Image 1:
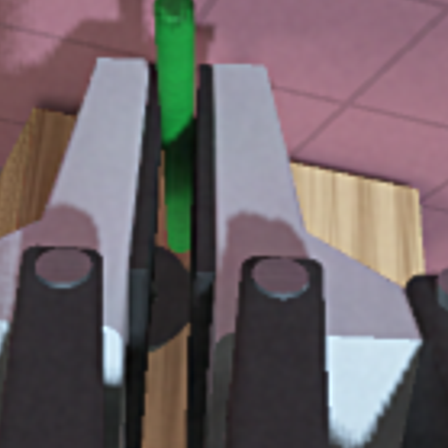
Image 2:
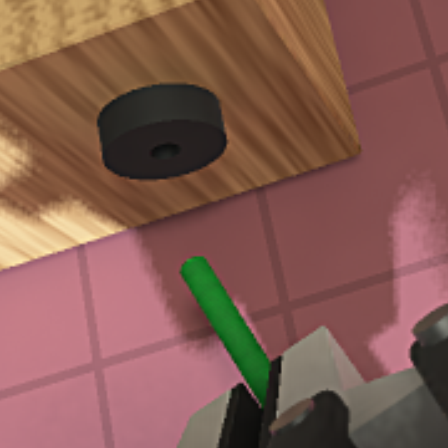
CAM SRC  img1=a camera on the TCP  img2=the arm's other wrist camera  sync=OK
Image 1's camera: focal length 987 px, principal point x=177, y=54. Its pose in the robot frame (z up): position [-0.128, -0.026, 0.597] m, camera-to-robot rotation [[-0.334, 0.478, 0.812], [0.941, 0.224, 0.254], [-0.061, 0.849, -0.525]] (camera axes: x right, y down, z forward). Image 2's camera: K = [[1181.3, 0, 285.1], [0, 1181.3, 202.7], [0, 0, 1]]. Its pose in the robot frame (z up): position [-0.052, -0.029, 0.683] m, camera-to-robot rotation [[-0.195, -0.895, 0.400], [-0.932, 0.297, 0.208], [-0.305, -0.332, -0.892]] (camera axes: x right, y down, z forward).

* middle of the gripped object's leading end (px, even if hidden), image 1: x=180, y=241
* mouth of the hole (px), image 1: x=144, y=292
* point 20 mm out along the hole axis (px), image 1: x=187, y=253
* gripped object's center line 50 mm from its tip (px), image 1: x=175, y=75
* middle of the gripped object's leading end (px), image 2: x=191, y=263
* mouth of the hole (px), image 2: x=165, y=151
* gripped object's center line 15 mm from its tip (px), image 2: x=246, y=351
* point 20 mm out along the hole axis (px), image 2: x=189, y=285
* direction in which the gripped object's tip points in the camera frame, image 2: [-0.50, -0.74, 0.45]
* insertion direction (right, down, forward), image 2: [-0.20, -0.90, 0.40]
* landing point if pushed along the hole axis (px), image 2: x=173, y=161
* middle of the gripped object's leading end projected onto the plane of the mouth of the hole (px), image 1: x=148, y=271

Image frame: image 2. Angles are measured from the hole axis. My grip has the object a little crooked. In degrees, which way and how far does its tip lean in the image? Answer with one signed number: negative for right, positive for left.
19°

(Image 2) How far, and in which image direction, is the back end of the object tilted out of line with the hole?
19° to the right

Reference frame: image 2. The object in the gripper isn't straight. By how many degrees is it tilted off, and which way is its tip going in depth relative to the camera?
7°, tip away from the camera

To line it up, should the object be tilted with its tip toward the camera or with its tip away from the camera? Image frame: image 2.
Tilt it 7° with its tip toward the camera.

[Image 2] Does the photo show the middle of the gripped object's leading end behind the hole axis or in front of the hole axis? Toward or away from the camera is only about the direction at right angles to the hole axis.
behind

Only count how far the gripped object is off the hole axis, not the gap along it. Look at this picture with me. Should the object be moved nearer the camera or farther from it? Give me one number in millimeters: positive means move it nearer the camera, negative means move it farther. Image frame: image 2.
+3 mm

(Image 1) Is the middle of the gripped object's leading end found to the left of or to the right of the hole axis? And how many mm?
right, 1 mm
